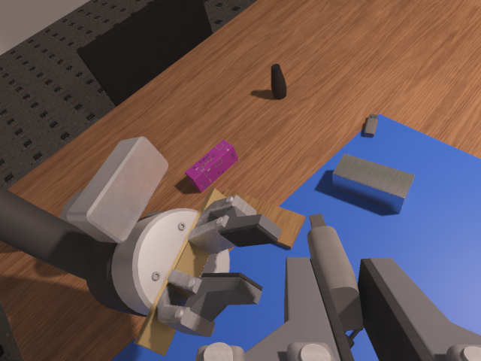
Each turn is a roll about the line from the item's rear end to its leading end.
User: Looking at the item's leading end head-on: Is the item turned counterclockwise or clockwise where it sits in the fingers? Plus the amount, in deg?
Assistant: 13° clockwise
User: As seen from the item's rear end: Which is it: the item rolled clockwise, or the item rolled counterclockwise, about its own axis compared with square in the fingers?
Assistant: counterclockwise
